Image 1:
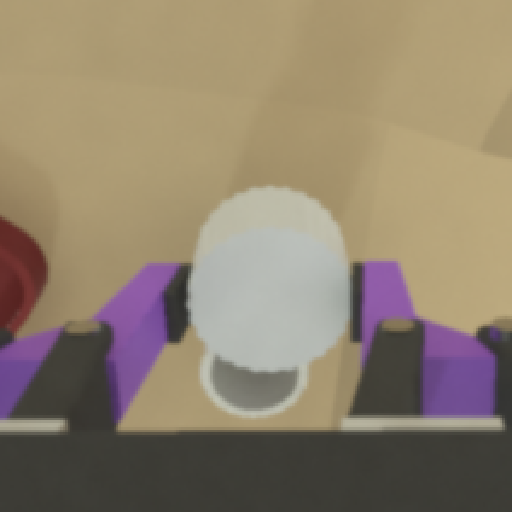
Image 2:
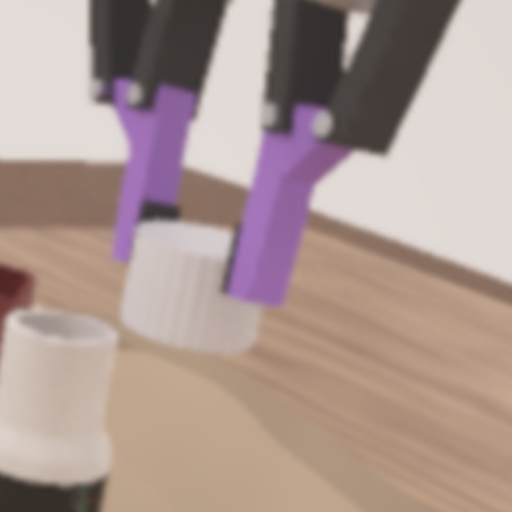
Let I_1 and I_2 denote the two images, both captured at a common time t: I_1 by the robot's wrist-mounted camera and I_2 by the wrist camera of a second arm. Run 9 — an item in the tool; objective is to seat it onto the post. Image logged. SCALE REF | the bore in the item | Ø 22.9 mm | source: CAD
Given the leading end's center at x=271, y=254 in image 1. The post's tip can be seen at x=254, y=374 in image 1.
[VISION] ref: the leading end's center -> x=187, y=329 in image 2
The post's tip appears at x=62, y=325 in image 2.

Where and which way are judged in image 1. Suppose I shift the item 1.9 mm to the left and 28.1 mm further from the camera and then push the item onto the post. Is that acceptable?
Yes. It's already straight, so go ahead.
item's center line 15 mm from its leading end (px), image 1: x=271, y=290
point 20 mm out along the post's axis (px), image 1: x=250, y=436
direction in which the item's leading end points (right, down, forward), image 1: [-0.11, -0.39, 0.91]
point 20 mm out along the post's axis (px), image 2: x=78, y=229
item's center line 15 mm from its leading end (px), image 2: x=201, y=260
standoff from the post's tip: 0.5 mm
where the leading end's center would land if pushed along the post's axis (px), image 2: x=186, y=331
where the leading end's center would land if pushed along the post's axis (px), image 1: x=271, y=253
